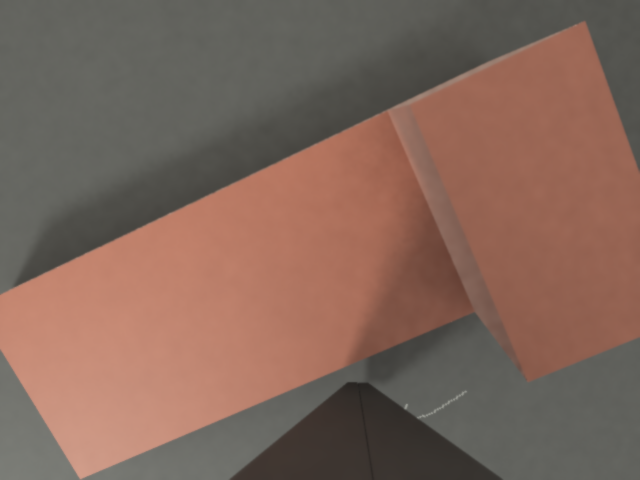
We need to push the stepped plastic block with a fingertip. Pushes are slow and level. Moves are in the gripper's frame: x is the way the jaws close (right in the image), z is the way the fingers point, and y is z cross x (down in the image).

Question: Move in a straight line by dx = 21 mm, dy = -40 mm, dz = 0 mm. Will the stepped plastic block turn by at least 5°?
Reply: Yes
